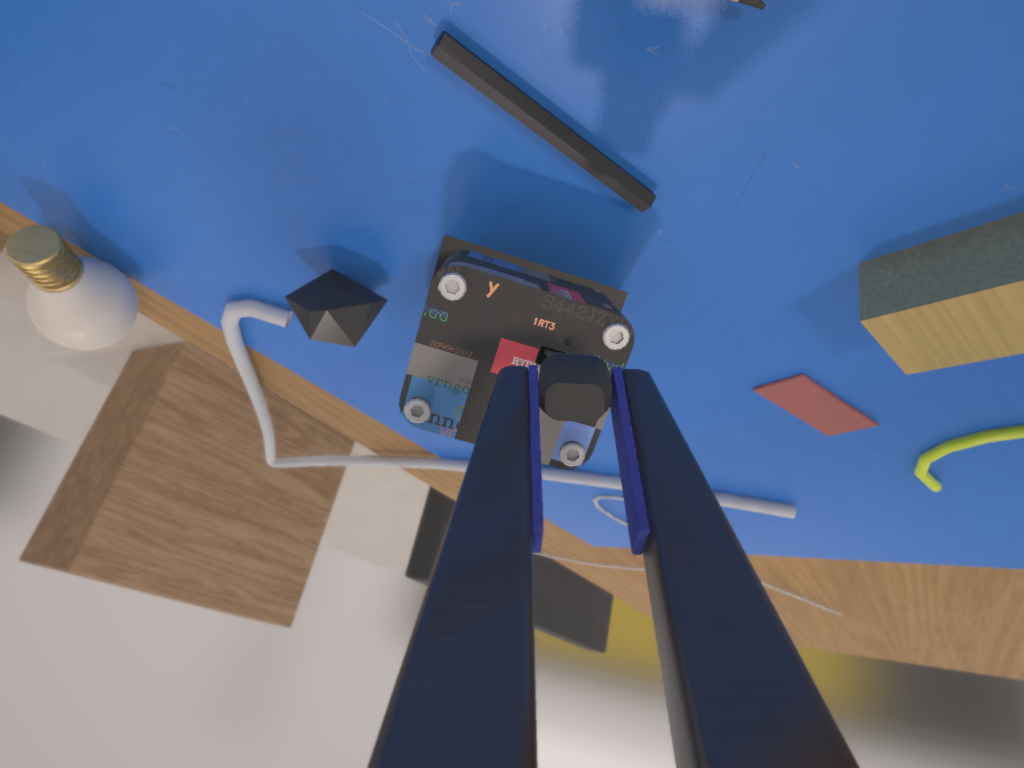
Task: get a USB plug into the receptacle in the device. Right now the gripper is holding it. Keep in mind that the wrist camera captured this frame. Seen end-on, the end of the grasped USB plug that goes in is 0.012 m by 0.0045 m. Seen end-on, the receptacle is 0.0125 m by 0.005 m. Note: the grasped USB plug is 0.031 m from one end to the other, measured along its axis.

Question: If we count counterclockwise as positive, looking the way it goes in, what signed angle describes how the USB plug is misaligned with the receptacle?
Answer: 15.5°
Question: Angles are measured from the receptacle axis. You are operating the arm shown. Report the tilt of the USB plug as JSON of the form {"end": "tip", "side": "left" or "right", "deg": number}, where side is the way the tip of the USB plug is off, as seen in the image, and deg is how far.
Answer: {"end": "tip", "side": "right", "deg": 4.5}
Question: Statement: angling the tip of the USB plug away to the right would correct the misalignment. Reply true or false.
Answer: false
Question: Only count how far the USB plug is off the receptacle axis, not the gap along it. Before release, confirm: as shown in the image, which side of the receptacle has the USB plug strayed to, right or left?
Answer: Right
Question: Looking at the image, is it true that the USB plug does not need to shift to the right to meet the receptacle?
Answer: Yes
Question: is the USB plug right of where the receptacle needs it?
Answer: yes
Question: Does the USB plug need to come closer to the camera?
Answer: No.
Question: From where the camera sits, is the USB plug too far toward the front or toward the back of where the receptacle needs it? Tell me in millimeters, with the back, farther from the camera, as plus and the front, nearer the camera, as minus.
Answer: -4.0 mm
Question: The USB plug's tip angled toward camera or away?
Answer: away
